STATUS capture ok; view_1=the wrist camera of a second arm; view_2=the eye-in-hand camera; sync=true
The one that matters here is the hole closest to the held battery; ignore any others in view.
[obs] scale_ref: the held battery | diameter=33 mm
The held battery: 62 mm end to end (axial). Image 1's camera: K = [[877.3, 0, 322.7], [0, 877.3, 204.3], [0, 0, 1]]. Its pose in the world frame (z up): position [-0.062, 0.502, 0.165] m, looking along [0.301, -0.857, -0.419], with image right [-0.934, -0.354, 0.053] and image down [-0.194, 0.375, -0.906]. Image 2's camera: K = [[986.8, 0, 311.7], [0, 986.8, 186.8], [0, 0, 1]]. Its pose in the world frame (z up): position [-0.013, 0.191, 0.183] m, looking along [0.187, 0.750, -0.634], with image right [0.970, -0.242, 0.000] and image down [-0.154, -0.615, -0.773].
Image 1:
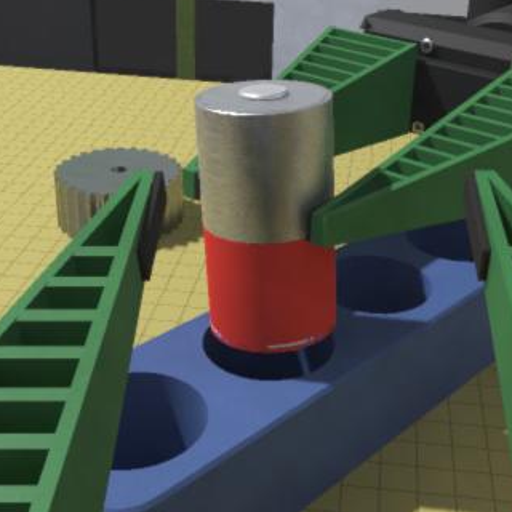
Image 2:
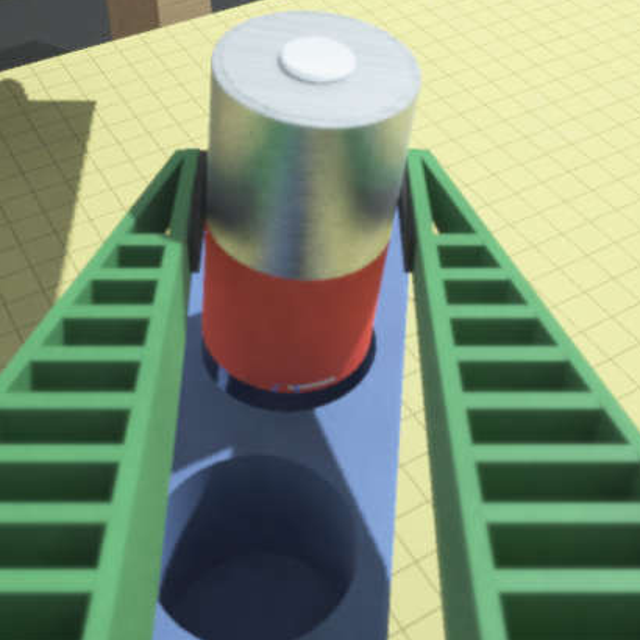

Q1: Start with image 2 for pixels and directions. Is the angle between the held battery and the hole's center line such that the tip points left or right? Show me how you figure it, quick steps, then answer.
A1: Tip at x=286, y=326
50 mm back along its center line: x=310, y=119
If it were straight, that would be at x=281, y=116
The difference has a component of 29.0 px right
At about 6.13 px/mm, that's 29.0 / 6.13 = 4.7 mm
Its upper end leans asin(4.7 / 50) = 5° that way, so its tip points left
Answer: left

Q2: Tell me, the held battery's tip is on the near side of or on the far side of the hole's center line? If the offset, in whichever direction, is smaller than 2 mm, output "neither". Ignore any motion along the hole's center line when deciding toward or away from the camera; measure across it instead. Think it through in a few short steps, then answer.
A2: Image 2: tip at x=286, y=326, hole at x=288, y=341
Image 1: tip at x=273, y=321, hole at x=268, y=341
Let g be the gap along the axis, d the offset away from image 2's camera, and s the offset to the right in image 2
s ≈ -0.4 mm
In image 2 it looks 2.8 mm out along the axis: 0.67 g + 0.75 d = 2.8
In image 1 it looks 5.2 mm out along the axis: 0.83 g - 0.46 d + 0.32 s = 5.2
Solving: g = 5.7 mm, d = -1.3 mm
Answer: neither
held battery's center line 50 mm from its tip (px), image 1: x=265, y=139
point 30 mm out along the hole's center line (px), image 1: x=272, y=240
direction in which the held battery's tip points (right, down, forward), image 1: [0.02, 0.93, 0.36]
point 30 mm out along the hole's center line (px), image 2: x=286, y=229
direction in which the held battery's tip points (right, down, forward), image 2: [-0.10, 0.76, 0.64]
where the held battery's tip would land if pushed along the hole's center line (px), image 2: x=287, y=345
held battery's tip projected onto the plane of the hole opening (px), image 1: x=273, y=339

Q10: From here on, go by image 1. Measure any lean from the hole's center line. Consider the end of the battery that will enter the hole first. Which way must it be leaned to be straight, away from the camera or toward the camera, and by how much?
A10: Away from the camera, 4°
